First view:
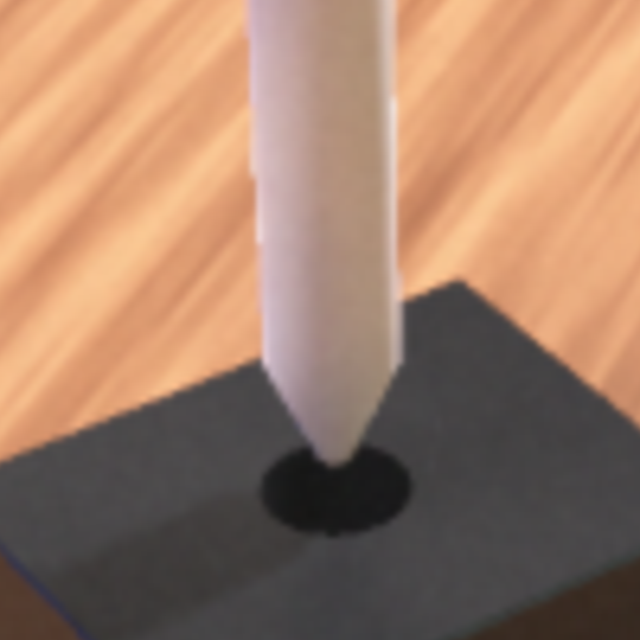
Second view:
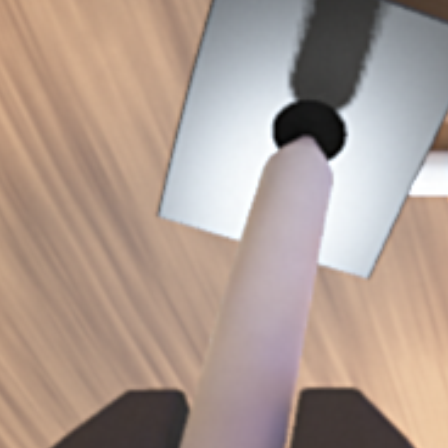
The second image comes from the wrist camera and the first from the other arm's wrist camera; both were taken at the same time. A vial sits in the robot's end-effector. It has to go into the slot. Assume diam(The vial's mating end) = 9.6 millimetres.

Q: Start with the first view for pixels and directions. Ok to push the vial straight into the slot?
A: Yes. It's lined up and straight, so push it straight in.
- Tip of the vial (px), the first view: (334, 453)
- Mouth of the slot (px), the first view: (336, 488)
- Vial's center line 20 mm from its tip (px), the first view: (327, 225)
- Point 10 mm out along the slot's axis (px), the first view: (332, 377)
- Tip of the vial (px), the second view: (306, 144)
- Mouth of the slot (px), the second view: (309, 133)
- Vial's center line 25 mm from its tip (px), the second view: (278, 253)
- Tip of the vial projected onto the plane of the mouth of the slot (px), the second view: (309, 133)
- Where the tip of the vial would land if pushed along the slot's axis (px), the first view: (336, 487)
